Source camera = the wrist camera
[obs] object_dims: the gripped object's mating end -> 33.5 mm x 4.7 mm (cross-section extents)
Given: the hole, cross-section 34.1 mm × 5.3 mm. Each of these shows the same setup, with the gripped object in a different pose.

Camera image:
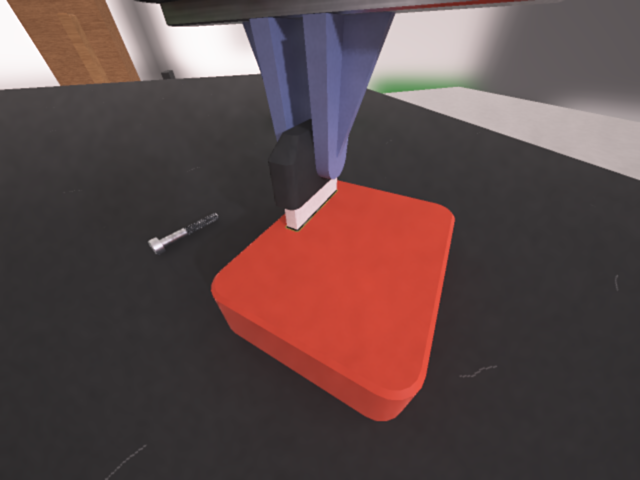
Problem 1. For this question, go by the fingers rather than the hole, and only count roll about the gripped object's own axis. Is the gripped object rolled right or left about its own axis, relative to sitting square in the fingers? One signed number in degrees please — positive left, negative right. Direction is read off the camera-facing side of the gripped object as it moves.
0

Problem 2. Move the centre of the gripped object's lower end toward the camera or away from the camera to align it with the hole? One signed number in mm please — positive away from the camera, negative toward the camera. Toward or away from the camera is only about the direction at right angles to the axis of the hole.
0.0

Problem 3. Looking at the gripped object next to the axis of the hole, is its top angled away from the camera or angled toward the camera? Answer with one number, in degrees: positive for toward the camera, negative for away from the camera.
0

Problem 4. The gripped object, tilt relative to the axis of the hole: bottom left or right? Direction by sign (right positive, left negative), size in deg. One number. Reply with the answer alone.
0

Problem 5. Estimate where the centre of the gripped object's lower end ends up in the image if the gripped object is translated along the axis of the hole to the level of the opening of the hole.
[314, 206]

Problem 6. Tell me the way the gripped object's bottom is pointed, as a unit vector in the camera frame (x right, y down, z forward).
[0.02, 0.76, 0.65]

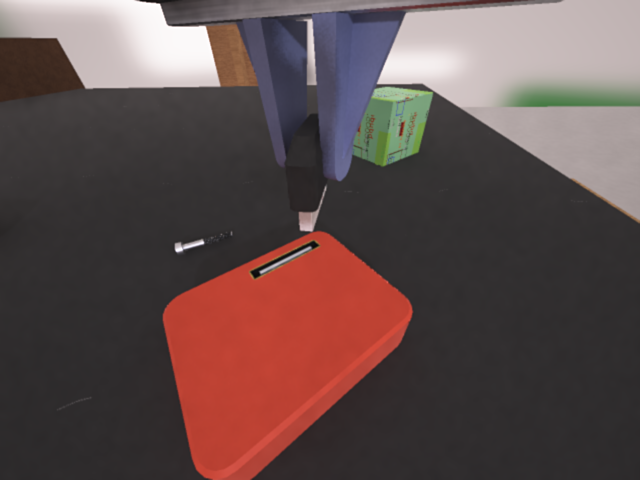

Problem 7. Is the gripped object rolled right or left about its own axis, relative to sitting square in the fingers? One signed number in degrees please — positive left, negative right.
-19

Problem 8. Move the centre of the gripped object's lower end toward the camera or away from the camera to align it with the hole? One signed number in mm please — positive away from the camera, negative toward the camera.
-6.1

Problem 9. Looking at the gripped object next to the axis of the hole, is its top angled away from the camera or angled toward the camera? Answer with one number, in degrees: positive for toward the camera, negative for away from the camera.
+1

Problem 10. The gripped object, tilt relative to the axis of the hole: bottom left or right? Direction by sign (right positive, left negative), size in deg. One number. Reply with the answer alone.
0

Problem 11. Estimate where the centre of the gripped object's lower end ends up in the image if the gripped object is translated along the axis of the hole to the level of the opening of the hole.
[316, 246]

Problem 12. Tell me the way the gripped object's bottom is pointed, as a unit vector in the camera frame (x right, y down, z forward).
[0.02, 0.76, 0.65]

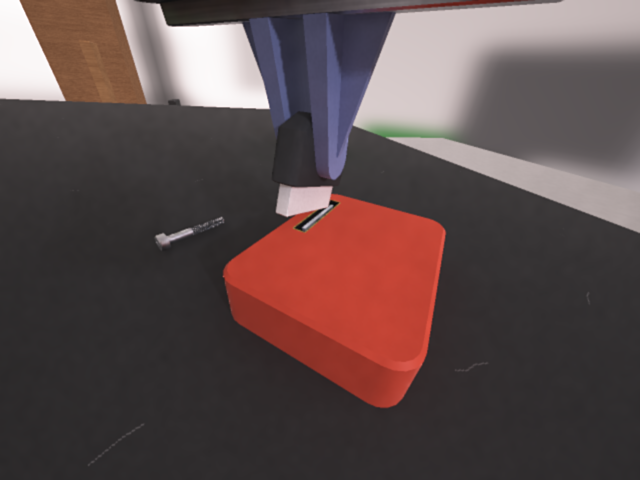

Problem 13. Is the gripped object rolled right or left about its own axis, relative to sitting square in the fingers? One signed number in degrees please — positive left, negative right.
0

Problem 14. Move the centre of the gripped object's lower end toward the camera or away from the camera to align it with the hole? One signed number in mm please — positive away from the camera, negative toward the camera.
+11.2

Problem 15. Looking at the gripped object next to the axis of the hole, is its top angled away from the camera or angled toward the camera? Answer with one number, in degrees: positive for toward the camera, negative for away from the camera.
-14

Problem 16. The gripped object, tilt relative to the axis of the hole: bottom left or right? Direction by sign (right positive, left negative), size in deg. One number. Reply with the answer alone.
-8

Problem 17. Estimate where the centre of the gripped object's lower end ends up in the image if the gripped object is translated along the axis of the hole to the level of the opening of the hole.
[305, 225]

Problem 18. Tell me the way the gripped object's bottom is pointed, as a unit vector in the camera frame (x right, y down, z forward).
[-0.20, 0.93, 0.31]

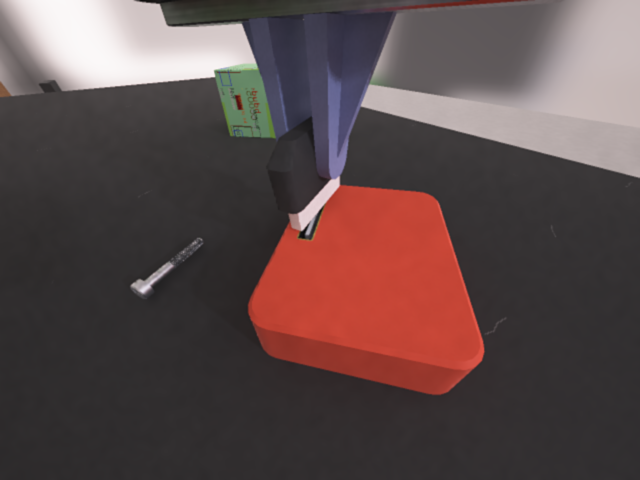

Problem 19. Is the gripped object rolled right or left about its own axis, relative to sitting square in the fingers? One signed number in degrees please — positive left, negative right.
0

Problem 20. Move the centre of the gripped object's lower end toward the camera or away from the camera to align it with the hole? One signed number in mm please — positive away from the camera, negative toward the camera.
-2.0

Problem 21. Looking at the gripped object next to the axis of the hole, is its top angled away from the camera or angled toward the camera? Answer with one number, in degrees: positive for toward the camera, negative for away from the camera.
+3

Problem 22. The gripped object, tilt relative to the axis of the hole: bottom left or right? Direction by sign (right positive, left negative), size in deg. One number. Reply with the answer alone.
+5

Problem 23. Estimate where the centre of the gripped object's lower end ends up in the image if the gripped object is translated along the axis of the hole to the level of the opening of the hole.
[318, 210]

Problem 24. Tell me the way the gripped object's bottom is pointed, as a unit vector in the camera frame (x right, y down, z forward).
[0.11, 0.72, 0.68]

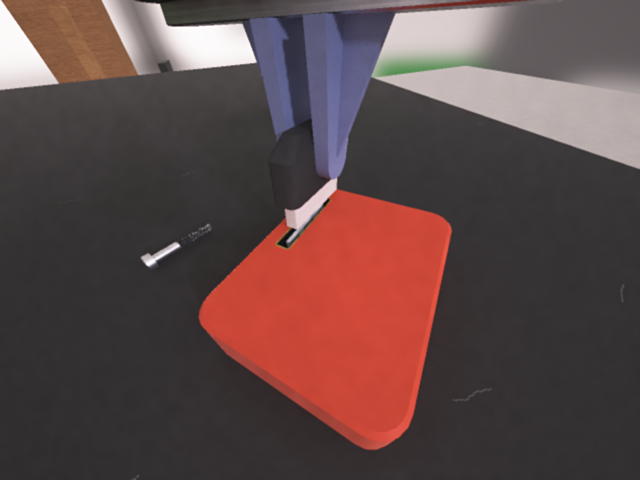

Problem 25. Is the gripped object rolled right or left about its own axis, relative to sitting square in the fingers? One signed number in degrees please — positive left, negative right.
0

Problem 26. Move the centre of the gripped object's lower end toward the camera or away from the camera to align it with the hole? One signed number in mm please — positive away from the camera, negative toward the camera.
-5.6

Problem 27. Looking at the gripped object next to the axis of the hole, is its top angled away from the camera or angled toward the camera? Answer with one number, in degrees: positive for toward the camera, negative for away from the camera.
-3

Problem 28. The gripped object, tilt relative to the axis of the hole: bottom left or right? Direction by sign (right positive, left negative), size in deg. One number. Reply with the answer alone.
-2

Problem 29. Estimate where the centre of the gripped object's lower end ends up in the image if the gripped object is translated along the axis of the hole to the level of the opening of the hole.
[314, 210]

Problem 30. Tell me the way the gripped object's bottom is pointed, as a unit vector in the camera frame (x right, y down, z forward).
[0.02, 0.76, 0.65]

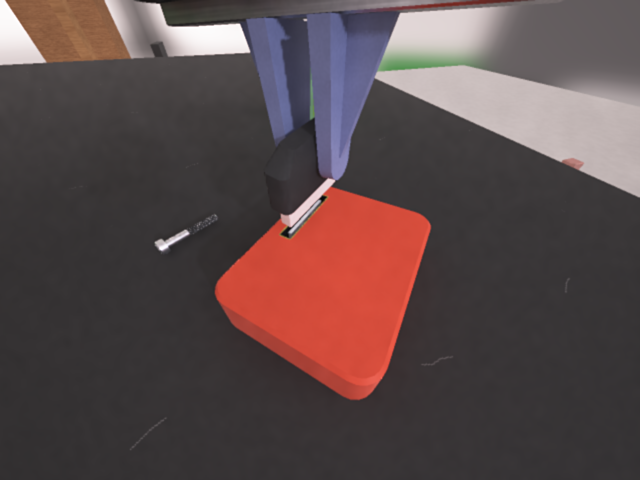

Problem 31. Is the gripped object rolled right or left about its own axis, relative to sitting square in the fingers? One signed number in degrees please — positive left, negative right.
+5

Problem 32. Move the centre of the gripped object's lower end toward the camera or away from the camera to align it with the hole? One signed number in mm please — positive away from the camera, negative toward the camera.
+1.6

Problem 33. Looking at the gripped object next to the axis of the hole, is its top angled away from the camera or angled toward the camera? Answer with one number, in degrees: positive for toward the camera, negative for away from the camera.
+9

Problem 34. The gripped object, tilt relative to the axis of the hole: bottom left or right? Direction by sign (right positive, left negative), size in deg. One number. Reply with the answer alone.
-1

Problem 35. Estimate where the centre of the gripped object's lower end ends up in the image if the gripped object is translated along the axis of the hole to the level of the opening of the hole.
[310, 216]

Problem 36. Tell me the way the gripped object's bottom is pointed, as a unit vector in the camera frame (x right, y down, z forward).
[-0.03, 0.59, 0.81]

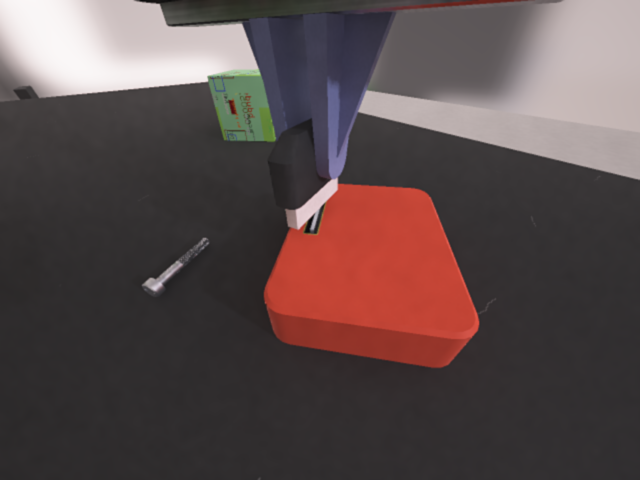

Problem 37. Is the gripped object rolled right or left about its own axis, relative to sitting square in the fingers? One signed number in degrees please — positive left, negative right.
0

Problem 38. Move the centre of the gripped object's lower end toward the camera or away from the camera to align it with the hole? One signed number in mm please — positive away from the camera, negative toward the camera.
+4.9

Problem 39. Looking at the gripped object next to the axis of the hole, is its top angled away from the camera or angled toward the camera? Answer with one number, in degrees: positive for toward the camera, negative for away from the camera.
0

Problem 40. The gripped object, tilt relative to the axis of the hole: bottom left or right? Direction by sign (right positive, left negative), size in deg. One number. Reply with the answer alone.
+1

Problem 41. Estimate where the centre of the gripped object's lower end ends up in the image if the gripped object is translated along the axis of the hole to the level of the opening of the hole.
[315, 216]

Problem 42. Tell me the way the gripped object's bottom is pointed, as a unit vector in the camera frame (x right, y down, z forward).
[0.04, 0.77, 0.64]

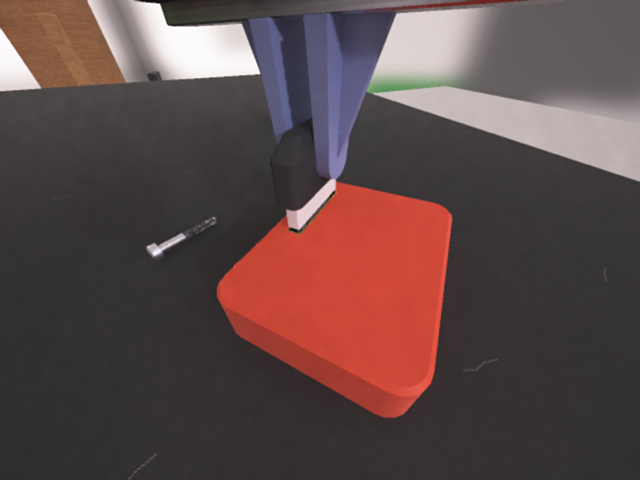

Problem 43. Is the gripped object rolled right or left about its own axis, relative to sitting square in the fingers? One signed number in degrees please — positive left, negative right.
-2

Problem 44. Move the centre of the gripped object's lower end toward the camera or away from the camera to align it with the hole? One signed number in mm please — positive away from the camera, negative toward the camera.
+0.1

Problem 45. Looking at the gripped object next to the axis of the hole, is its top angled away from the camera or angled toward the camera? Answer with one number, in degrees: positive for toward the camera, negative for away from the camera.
0

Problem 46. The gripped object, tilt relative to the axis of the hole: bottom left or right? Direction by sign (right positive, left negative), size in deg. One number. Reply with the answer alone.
0

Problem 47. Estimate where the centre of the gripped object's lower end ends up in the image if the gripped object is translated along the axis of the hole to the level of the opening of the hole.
[314, 208]

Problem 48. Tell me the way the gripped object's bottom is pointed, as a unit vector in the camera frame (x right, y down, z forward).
[0.02, 0.76, 0.65]
